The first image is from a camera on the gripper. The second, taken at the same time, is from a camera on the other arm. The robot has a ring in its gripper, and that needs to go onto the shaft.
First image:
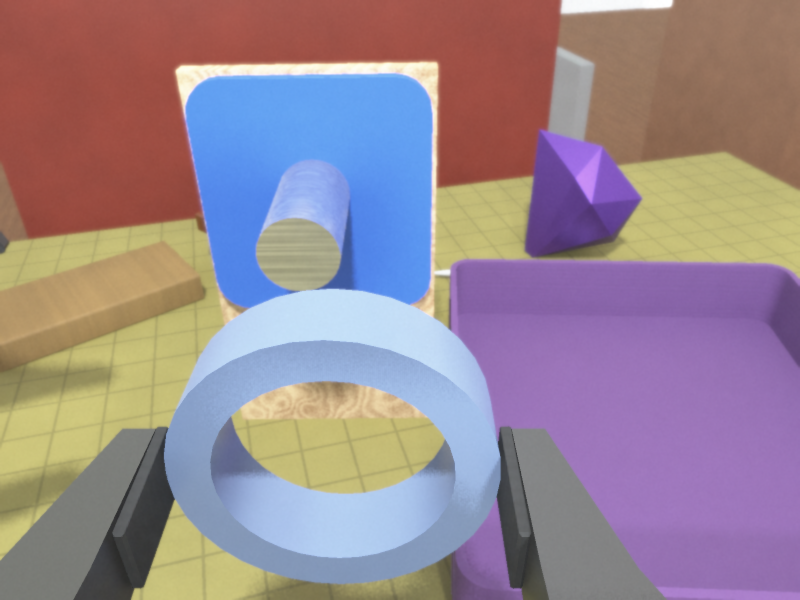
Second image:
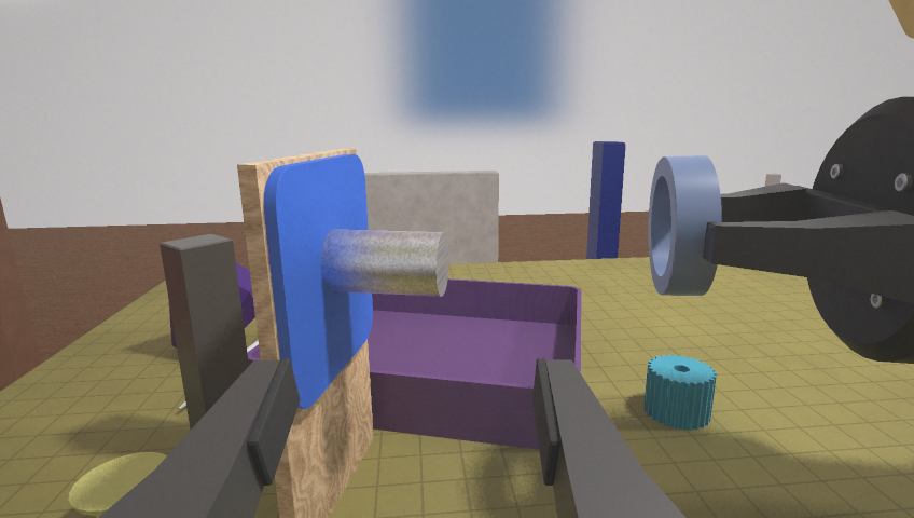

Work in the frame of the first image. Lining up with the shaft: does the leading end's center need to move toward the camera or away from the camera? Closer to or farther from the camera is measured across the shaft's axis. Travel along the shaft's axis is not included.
away

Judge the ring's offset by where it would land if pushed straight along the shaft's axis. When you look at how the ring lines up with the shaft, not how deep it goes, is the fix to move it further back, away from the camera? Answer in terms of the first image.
Yes

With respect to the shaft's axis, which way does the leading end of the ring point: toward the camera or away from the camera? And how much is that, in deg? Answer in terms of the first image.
away, 2 degrees

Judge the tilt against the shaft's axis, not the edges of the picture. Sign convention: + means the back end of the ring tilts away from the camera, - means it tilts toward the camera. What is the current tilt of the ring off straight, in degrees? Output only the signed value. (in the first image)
-2

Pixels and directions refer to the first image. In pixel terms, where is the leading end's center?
(340, 417)

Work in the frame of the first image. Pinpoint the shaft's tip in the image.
(298, 255)

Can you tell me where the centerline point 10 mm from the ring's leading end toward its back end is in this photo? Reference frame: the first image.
(334, 466)

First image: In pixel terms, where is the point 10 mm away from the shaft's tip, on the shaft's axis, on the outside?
(292, 277)

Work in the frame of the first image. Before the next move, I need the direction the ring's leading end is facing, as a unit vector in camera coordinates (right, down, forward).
[0.00, -0.52, 0.86]

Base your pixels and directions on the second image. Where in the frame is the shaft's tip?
(443, 264)

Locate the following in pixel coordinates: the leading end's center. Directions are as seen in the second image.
(660, 226)

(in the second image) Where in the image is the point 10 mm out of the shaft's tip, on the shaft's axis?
(474, 265)

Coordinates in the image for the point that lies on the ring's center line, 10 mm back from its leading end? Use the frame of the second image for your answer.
(693, 226)

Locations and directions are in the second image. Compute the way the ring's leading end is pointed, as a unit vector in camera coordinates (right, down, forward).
[-0.99, 0.00, 0.17]

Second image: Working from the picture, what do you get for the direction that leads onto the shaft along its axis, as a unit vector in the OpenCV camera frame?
[-0.99, -0.04, 0.16]

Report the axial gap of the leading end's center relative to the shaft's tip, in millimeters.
68.4 mm

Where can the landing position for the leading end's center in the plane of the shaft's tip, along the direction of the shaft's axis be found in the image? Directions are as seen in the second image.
(452, 221)

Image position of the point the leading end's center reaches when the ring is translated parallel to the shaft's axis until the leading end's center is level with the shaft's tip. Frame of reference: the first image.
(362, 214)

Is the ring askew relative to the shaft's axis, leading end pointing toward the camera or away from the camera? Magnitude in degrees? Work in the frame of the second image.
away, 1 degree
